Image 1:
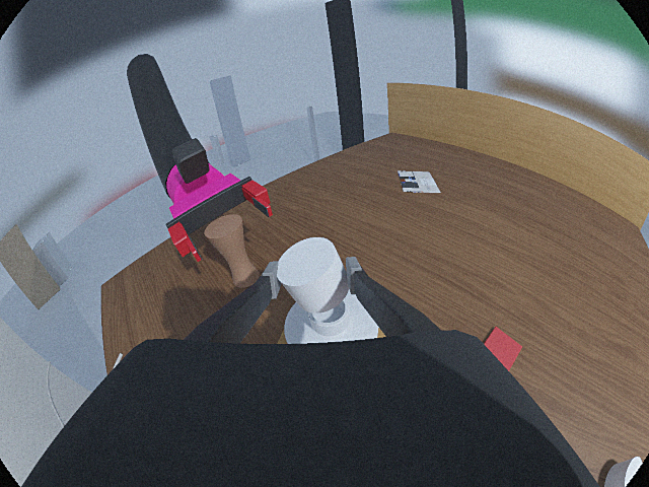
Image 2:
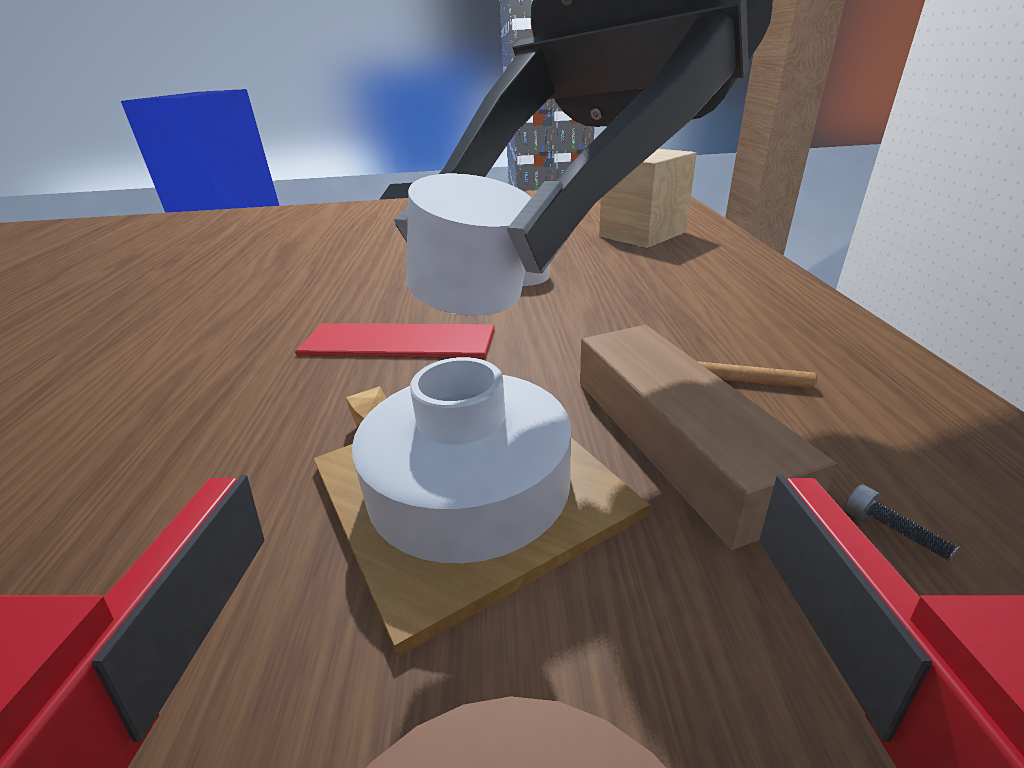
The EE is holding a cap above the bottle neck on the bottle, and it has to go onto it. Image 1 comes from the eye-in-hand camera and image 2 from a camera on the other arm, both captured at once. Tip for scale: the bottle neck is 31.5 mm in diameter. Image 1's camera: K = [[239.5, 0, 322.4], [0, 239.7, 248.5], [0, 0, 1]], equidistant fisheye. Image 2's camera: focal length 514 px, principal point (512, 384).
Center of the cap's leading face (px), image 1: (322, 288)
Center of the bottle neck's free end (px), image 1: (328, 308)
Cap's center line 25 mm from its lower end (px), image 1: (306, 262)
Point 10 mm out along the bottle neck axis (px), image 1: (326, 300)
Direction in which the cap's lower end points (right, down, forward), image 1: [0.36, 0.69, 0.62]
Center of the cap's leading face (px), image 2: (464, 283)
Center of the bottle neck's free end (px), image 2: (456, 379)
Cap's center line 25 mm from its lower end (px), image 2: (473, 206)
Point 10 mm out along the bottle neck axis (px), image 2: (453, 353)
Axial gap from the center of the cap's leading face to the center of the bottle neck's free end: 32 mm
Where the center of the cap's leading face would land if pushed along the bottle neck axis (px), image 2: (473, 370)
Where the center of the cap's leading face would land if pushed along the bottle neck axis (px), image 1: (327, 316)
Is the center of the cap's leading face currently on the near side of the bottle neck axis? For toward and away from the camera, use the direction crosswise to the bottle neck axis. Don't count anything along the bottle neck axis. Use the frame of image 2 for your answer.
No
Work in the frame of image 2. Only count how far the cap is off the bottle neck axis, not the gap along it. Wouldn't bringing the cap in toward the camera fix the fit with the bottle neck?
Yes
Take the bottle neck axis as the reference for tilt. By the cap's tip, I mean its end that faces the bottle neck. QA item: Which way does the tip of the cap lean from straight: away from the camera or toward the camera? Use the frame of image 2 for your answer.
The tip leans 9.7° away from the camera.
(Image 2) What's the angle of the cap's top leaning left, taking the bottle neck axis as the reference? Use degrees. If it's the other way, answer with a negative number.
-10.5
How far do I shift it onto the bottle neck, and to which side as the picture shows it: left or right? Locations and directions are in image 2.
6 mm to the left
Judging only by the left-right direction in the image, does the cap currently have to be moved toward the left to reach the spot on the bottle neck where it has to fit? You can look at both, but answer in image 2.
Yes
